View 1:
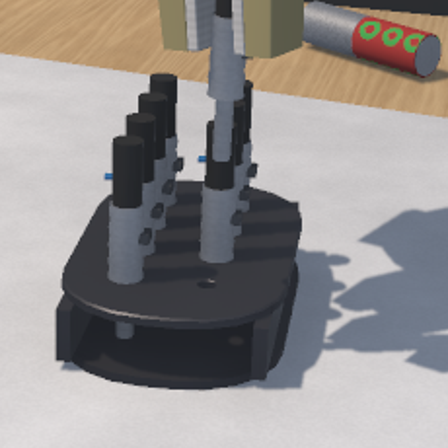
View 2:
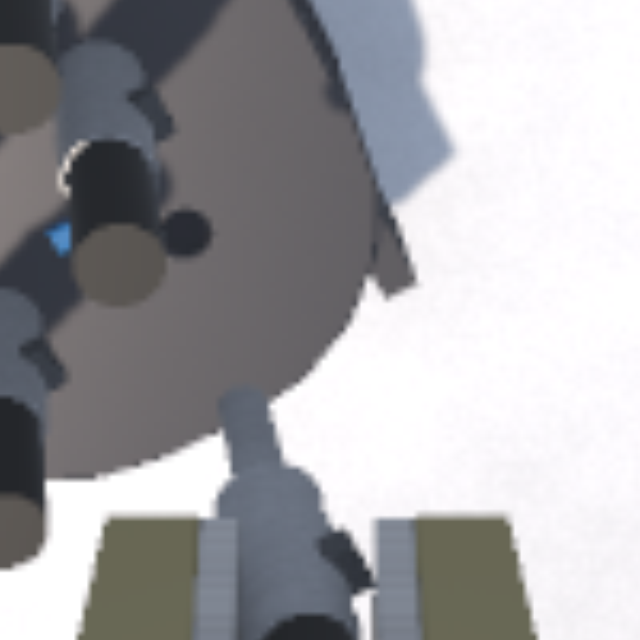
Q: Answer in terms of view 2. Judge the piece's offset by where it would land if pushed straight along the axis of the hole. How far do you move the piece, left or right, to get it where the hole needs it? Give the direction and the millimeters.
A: 1.9 mm left
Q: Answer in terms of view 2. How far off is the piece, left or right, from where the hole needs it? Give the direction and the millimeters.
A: 1.9 mm right
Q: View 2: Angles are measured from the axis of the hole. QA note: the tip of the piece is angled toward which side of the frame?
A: Left
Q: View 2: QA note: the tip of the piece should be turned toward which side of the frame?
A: Right
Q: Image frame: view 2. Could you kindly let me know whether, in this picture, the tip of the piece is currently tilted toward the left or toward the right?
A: The tip is tilted toward the left.
